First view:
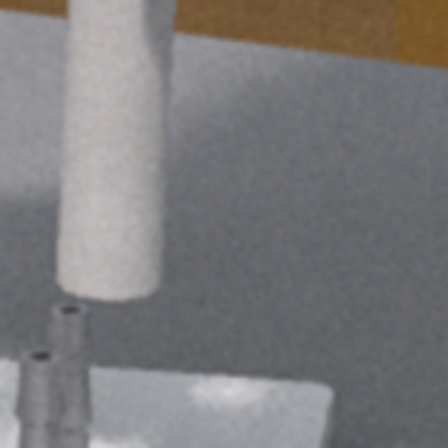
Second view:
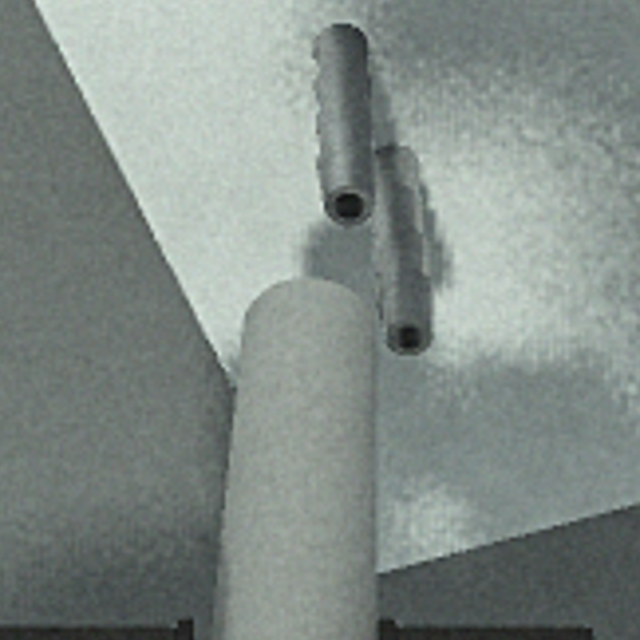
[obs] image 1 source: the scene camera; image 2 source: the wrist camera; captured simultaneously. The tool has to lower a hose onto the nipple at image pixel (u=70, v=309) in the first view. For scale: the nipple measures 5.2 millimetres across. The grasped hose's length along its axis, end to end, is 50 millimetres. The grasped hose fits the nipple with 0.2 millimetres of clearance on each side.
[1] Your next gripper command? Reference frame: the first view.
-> Swing the hose's rear end 2° to the left, pivoting on its leading end. Move the hose 4.0 mm to the left and 9.5 mm away from the viewer. Then guide it straight on.

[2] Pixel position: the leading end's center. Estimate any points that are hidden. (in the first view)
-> [108, 283]

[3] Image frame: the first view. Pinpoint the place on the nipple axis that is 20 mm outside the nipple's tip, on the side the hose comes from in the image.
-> [72, 133]

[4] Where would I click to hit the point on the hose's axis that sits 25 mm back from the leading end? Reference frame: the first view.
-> [120, 52]

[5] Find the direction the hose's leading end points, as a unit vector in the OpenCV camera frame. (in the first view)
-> [-0.06, 0.98, 0.18]

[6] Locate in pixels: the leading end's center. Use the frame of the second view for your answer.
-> [309, 329]

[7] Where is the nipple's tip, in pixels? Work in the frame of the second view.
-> [408, 337]

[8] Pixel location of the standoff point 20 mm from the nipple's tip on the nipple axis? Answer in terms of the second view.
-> [423, 505]

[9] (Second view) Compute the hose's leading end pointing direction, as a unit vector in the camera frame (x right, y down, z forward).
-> [0.08, -0.46, 0.88]

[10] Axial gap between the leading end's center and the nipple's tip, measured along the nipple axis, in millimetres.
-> 6.3 mm

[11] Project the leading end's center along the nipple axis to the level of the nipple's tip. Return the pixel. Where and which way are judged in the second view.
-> [308, 282]

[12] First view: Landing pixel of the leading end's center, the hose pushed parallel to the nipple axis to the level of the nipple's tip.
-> [107, 340]

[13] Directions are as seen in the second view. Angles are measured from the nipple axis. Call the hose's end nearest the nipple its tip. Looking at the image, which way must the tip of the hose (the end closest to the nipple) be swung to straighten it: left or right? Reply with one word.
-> left

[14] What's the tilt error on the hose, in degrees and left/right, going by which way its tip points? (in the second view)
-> 2° right
